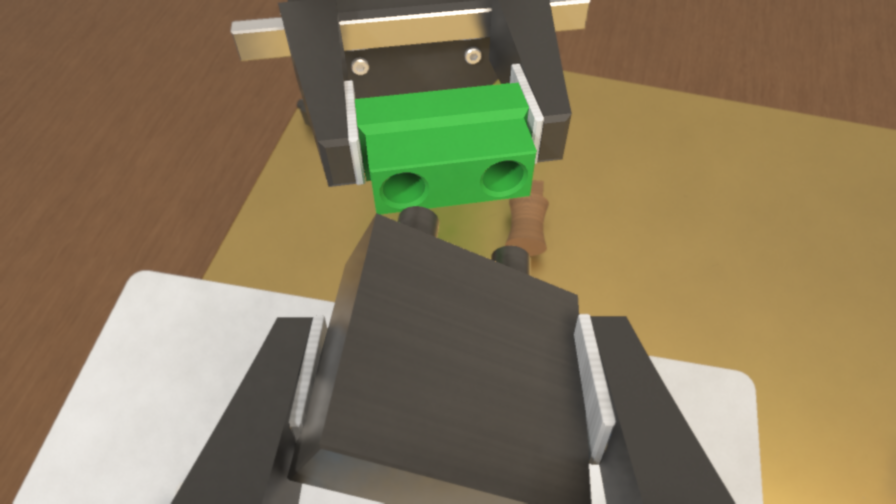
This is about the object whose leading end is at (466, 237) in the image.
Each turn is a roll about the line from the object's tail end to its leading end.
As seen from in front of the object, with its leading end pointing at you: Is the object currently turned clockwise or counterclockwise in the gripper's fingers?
counterclockwise
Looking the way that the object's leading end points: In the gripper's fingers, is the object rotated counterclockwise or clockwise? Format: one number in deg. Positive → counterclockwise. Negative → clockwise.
-27
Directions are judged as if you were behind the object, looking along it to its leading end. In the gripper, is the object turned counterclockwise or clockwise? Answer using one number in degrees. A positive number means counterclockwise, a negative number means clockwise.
-27
